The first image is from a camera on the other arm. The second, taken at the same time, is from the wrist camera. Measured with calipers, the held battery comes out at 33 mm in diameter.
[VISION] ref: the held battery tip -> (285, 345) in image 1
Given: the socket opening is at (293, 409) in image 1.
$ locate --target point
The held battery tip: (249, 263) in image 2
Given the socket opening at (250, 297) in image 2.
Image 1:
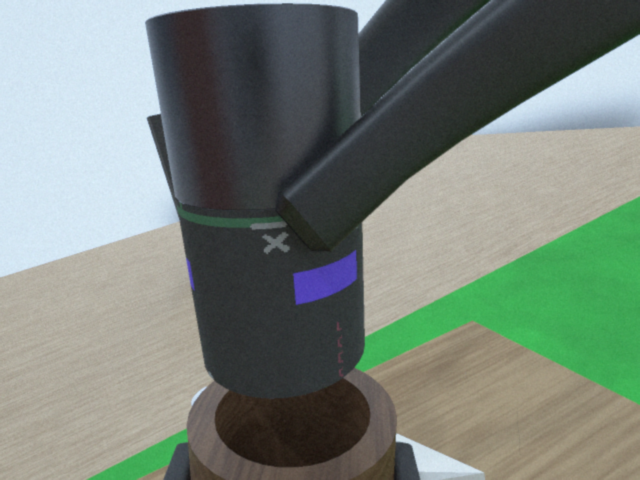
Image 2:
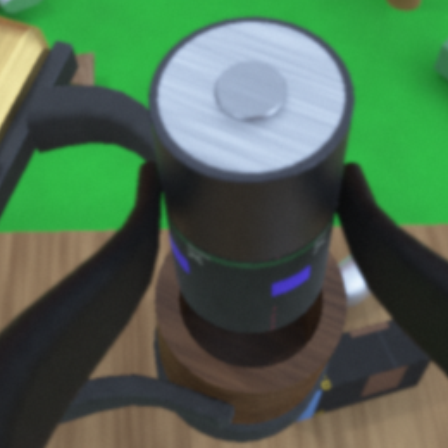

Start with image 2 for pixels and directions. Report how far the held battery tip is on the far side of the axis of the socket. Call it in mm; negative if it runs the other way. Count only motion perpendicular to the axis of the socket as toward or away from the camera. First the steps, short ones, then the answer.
Image 2: tip at (249, 263), socket at (250, 297)
Image 1: tip at (285, 345), socket at (293, 409)
Let g be the gap along the axis, d the offset away from image 2's camera, and s the offset to the right in image 2
s ≈ -1.7 mm
In image 2 it looks 7.2 mm out along the axis: 0.33 g + 0.94 d + 0.01 s = 7.2
In image 1 it looks 12.4 mm out along the axis: 0.81 g - 0.06 d + 0.59 s = 12.4
Solving: g = 16.7 mm, d = 1.8 mm
=> 1.8

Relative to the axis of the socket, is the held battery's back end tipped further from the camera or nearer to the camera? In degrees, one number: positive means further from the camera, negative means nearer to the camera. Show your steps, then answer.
If it were straight, the held battery would be seen about 22° from end-on
It's seen about 26° from end-on
Its back end leans 26 - 22 = 4° further from the camera, so its tip points nearer to the camera
=> 4

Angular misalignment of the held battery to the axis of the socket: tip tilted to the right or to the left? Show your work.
Tip at (249, 263)
50 mm back along its center line: (250, 133)
If it were straight, that would be at (269, 155)
The difference has a component of 23.2 px to the left
At about 5.92 px/mm, that's 23.2 / 5.92 = 3.9 mm
Its back end leans asin(3.9 / 50) = 4° that way, so its tip points to the right
=> Right

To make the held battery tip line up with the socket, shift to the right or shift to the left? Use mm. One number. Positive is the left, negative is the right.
-1.7

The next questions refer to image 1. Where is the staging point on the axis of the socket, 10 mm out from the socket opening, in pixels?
(292, 369)

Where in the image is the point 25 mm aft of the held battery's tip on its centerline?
(274, 231)

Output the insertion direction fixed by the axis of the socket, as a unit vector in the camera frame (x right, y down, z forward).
[-0.01, 0.96, 0.27]

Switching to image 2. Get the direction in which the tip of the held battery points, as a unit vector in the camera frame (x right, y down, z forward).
[0.06, 0.48, 0.88]

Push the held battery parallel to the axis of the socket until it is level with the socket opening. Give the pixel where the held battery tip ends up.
(245, 289)

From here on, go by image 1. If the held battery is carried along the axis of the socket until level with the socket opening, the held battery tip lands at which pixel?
(286, 414)
